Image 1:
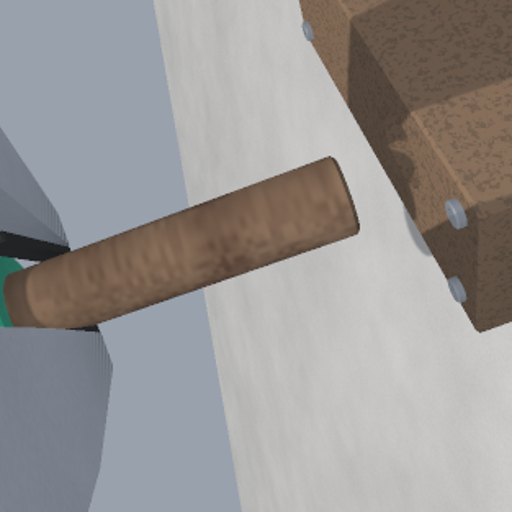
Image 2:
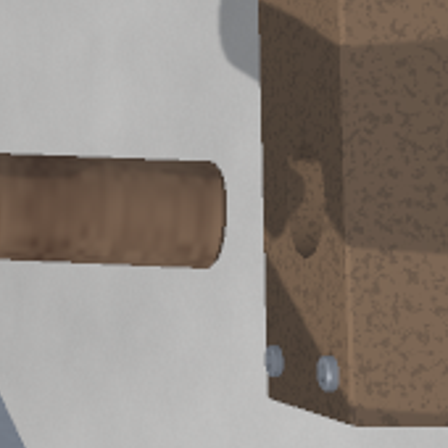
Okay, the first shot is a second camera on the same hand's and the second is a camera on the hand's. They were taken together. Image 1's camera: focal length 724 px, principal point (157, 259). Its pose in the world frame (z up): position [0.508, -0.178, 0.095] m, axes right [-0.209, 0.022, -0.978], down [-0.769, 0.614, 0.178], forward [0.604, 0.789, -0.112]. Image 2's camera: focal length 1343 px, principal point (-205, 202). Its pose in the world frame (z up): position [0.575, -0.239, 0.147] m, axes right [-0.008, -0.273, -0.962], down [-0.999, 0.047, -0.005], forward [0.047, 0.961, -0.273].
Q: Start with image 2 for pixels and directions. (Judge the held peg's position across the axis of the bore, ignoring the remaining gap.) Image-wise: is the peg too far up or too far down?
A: Too far down

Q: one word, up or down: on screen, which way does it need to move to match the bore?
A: up

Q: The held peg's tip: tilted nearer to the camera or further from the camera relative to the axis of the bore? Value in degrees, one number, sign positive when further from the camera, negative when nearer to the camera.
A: -1

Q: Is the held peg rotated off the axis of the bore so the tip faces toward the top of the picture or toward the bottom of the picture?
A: down

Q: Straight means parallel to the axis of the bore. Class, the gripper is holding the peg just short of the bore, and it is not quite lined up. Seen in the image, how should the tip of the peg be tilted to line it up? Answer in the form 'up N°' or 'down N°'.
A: up 3°

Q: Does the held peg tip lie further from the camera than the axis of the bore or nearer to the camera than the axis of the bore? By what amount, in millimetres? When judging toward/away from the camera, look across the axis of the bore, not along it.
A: 4.1 mm further

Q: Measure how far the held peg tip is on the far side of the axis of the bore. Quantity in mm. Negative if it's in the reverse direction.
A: 4.1

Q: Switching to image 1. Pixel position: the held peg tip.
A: (347, 193)

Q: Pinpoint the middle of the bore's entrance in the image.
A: (400, 147)

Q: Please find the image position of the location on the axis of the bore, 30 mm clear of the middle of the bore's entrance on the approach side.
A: (223, 218)

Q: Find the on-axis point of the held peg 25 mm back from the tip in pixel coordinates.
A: (203, 245)

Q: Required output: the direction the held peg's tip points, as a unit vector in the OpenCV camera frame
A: [0.93, -0.33, -0.19]

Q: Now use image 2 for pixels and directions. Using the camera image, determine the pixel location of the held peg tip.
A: (214, 215)

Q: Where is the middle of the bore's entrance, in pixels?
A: (305, 200)

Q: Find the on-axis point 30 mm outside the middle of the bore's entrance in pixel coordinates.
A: (59, 203)

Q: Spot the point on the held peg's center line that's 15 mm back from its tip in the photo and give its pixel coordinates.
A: (94, 210)

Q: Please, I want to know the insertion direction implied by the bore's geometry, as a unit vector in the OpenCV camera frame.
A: [1.00, -0.01, -0.05]

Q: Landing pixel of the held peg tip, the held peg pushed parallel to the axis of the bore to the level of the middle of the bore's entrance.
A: (294, 214)

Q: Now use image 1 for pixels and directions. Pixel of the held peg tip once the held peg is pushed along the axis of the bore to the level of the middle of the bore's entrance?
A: (406, 170)
